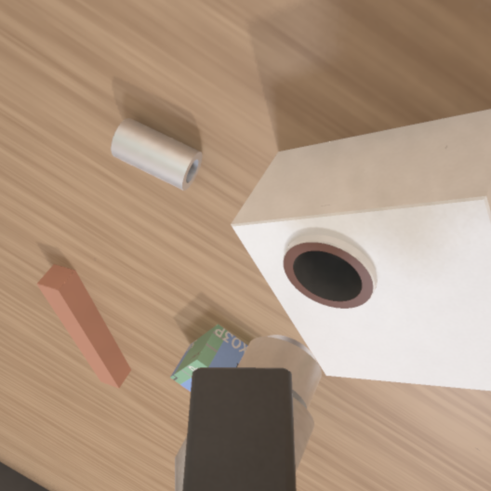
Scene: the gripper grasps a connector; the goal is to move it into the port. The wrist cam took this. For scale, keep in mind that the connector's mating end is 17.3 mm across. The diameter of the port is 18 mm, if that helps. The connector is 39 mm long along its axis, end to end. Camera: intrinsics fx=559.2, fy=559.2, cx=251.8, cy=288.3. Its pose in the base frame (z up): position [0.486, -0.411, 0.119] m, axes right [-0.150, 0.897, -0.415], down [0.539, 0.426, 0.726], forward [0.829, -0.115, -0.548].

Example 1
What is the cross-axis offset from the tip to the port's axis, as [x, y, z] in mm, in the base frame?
[0.9, 0.4, 0.0]

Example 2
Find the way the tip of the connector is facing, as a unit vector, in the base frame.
[-0.02, -0.01, -1.00]

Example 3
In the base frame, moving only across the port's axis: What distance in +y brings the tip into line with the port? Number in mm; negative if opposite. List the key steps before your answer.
Move right ≈ 0.4 mm, along [0.01, 1.00, 0.00]
Move away from the camera ≈ 0.9 mm, along [1.00, -0.01, 0.00]
y: 0.4 × 1.0 + 0.9 × -0.01 = 0.4 mm
Final answer: +0.4

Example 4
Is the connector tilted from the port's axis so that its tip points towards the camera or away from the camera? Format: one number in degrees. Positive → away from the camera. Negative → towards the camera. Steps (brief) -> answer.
If it were straight, the connector would be seen about 61° from end-on
It's seen about 62° from end-on
Its rear end leans 62 - 61 = 1° away from the camera, so its tip points towards the camera
Final answer: -1

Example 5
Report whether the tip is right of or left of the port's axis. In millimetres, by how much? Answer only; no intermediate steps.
Left, 0.4 mm

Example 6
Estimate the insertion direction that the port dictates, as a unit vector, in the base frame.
[0.00, 0.00, -1.00]
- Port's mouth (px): (326, 276)
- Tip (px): (288, 351)
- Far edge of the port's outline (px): (317, 296)
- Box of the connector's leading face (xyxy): [264, 334, 314, 368]
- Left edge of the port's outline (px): (294, 261)
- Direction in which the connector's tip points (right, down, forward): [0.41, -0.74, 0.54]
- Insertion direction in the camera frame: [0.41, -0.73, 0.55]
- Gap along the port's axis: 24.2 mm
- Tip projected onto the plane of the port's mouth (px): (326, 274)
